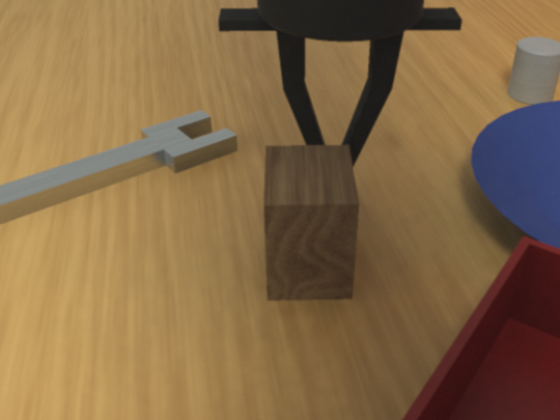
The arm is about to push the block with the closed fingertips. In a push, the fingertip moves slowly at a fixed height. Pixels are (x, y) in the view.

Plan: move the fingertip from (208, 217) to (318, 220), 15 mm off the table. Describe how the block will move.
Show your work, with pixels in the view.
In the view, it goes mostly right.
The center of mass is at (308, 221). Projected to the push's height, it's at (308, 243).
The push's line passes above the center of mass.
Pushing right, above the center of mass, turns it clockwise.
Answer: It slides, and turns clockwise by about 55° (seen from above).
